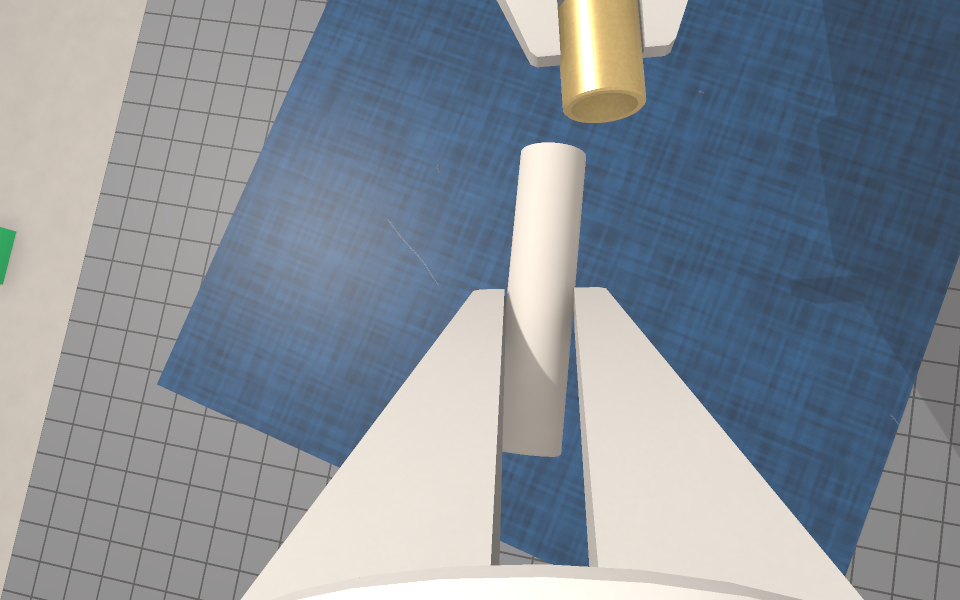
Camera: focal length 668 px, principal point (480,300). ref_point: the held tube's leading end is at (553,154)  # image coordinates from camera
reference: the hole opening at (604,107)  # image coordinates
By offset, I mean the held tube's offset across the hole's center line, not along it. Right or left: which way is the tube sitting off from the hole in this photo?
left

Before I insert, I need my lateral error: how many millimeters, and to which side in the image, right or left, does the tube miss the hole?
10.1 mm, left

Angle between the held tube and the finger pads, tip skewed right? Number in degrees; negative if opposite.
6

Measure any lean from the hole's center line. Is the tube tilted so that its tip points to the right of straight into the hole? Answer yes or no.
yes

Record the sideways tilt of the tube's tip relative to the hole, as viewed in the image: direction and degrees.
Right, 9°

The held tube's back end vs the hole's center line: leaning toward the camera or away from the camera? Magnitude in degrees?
2° toward

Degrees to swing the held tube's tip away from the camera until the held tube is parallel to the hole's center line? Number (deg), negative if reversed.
-2

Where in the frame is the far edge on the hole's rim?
(603,120)

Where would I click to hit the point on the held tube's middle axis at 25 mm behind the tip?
(541,285)

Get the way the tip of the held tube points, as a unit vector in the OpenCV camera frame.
[0.10, -0.99, 0.14]

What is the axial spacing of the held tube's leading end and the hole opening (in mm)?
8.8

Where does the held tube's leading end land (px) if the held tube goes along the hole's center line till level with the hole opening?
(550,110)

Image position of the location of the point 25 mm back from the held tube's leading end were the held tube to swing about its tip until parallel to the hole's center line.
(562,286)
